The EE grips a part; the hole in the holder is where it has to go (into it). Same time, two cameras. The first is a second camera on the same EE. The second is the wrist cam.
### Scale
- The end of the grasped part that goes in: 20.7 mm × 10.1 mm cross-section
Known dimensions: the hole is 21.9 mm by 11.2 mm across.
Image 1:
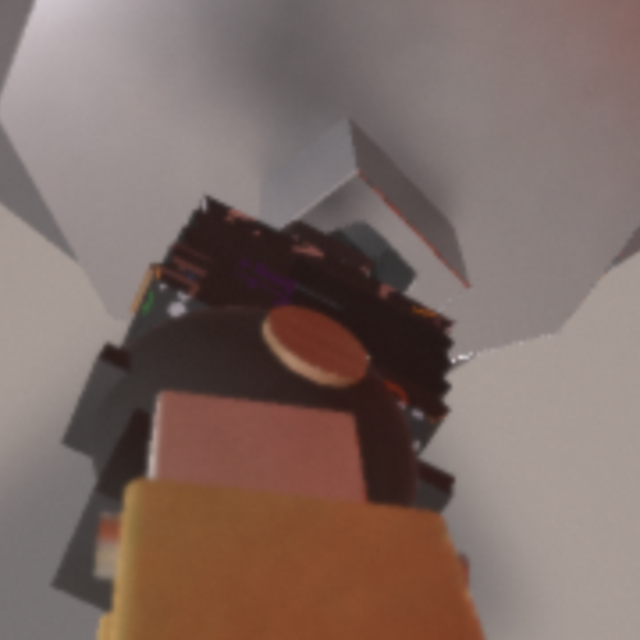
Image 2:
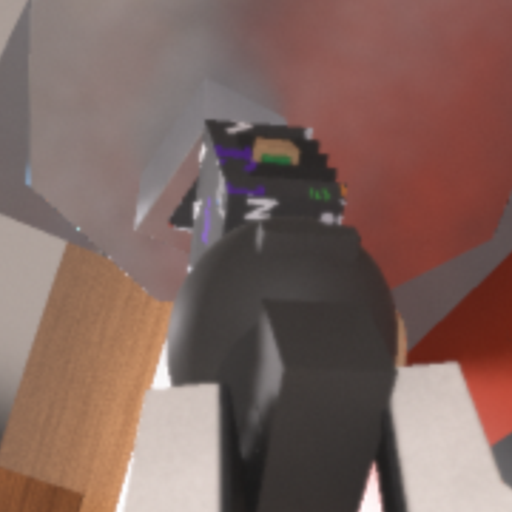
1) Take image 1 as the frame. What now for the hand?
Swing the part's tail end 8.8° right and 11.3° away from the camera, pivoting on its tip. Twist it 23.2° clockwise, as seen from its tail end. Move the part 8 mm right and 9 mm away from the camera. Then guide it straight in.
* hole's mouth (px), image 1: x=368, y=266
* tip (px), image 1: x=320, y=259
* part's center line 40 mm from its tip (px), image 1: x=283, y=367
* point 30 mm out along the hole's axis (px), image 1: x=383, y=367
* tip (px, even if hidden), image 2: x=231, y=186
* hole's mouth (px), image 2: x=210, y=201
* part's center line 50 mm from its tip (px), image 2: x=268, y=304
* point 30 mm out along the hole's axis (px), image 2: x=209, y=288
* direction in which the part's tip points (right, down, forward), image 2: [-0.14, -0.59, 0.79]
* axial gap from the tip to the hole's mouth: 10 mm
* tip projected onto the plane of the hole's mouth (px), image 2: x=231, y=161
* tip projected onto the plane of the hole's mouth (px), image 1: x=317, y=230

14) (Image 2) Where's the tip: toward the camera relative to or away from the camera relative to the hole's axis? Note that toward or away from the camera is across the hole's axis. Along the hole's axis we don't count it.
toward
